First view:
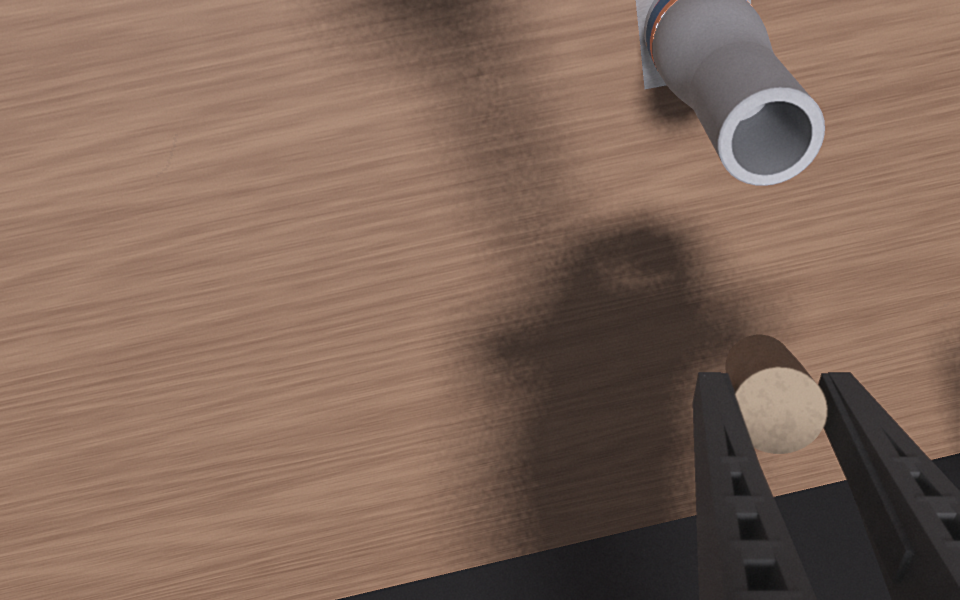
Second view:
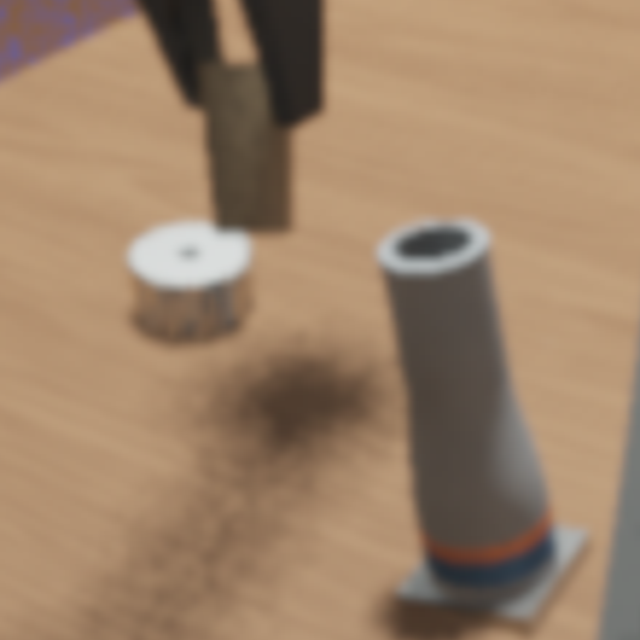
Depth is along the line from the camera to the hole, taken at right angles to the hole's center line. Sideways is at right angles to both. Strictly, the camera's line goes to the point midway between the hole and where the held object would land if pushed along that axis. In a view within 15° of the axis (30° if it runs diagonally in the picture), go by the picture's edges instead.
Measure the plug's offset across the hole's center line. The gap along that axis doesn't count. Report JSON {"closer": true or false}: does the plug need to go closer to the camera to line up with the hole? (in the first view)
{"closer": true}
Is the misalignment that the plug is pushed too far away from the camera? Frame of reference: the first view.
Yes
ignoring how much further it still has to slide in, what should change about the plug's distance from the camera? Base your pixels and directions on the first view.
make it closer
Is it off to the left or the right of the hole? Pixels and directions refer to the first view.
left
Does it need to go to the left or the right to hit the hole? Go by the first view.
right
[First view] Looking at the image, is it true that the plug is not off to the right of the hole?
Yes
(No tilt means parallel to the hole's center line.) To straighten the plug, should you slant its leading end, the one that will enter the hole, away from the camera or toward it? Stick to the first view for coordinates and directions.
toward
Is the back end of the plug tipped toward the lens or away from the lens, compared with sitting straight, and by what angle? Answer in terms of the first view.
Toward the lens, 24°
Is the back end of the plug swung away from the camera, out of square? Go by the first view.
No
